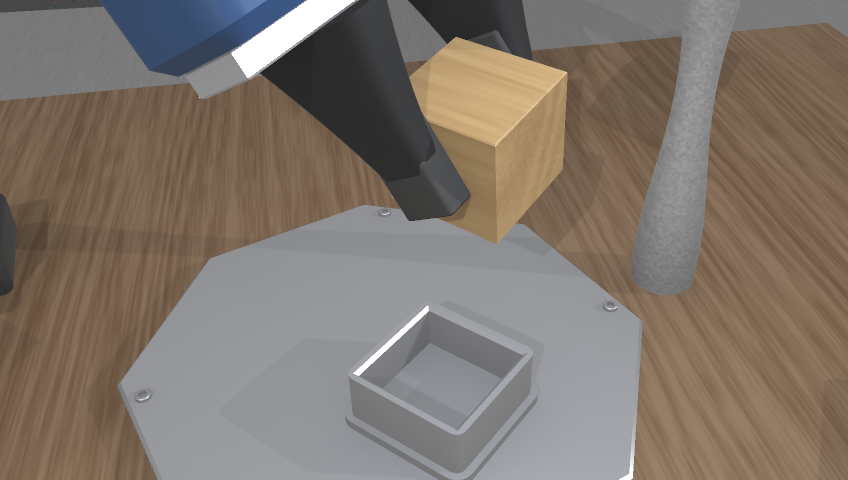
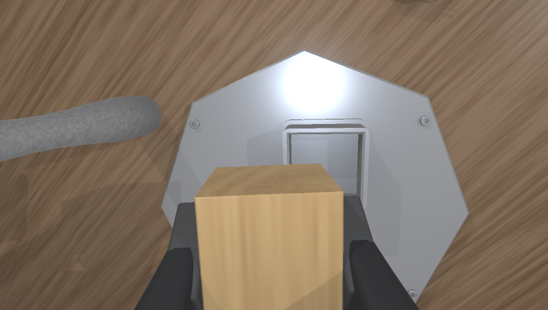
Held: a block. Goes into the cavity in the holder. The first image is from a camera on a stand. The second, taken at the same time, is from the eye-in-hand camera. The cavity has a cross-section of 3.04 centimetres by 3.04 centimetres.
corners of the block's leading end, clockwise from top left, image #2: (216, 167), (319, 163), (320, 258), (222, 262)
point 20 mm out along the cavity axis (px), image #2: (327, 184)
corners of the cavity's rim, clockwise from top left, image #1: (358, 372), (428, 308), (523, 352), (456, 426)
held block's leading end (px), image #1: (477, 184)
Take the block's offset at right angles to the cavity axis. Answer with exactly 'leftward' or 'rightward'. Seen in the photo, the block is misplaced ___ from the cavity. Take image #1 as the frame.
rightward
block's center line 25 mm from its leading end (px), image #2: (271, 255)
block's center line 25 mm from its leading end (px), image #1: (474, 99)
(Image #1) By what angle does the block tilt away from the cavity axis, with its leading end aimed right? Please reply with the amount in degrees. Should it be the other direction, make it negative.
+3
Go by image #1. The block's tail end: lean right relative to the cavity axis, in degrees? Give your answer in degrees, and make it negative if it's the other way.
-3
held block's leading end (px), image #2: (270, 214)
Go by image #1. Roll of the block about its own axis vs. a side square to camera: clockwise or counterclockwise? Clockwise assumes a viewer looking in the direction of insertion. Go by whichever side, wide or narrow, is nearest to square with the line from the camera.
clockwise
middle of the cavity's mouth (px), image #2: (325, 169)
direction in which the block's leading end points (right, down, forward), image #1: [0.08, 0.70, 0.71]
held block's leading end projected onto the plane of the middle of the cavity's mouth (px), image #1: (475, 322)
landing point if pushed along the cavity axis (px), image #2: (283, 172)
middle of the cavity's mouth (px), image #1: (441, 362)
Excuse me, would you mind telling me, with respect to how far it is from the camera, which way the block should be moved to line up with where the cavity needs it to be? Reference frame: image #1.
Nearer the camera
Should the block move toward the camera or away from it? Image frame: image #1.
toward
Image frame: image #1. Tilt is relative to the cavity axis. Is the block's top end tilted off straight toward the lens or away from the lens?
Toward the lens, 9 degrees.
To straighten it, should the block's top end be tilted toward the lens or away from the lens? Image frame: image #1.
Away from the lens, 9 degrees.
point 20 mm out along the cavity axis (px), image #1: (440, 303)
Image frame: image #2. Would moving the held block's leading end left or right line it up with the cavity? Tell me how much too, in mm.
right, 17 mm
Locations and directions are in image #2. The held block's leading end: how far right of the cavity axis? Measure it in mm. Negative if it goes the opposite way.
-17
